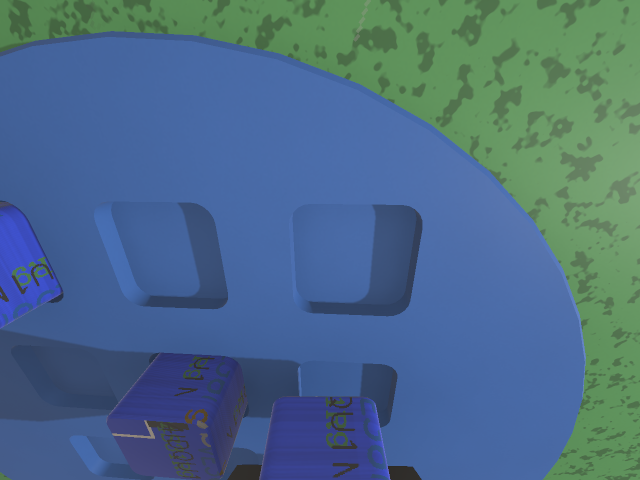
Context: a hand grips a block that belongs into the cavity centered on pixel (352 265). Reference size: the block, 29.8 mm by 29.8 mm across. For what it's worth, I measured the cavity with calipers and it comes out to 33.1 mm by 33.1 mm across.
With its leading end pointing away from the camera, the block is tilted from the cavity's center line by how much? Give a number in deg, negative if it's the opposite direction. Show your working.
If it were straight, the block would be seen about 60° from end-on
It's seen about 60° from end-on
Its back end leans 60 - 60 = 0°
=> 0

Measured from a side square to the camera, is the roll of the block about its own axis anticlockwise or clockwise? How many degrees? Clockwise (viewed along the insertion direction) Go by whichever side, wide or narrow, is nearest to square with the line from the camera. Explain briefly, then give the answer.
Across its leading end, its midline runs from (278, 426) to (370, 427)
Square to the camera, that would run from (278, 426) to (370, 427)
So it's rolled about 0°
=> 0°

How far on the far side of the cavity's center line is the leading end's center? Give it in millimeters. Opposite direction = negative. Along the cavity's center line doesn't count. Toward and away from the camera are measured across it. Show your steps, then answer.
Leading end at (324, 427), cavity at (352, 265)
Gap along the axis ≈ 10.9 mm
Pushed straight in, it lands at (325, 393)
Its miss has a component of 126.6 px further from the camera
Scale that way ≈ 2.48 px/mm
Offset = 126.6 / 2.48 = 51.0 mm
=> +51.0

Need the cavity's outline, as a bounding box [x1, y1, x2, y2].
[287, 203, 426, 317]

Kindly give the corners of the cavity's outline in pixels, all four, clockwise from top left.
(287, 203), (426, 205), (407, 317), (294, 312)
